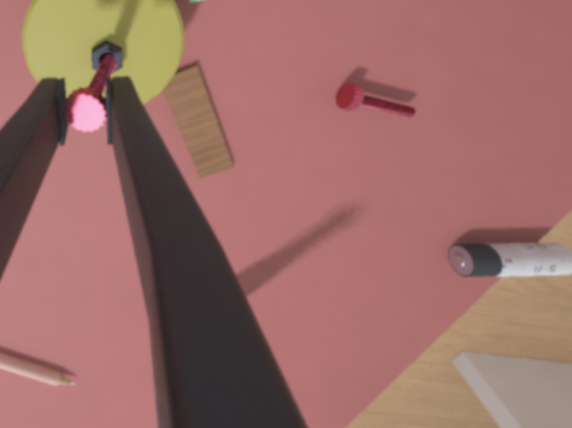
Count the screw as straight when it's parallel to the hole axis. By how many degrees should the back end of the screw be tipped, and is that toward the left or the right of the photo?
13°, toward the right.

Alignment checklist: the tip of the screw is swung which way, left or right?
right

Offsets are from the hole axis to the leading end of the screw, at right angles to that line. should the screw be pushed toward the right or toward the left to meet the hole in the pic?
toward the left

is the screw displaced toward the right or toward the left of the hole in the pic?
toward the right

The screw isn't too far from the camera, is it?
No, it isn't.
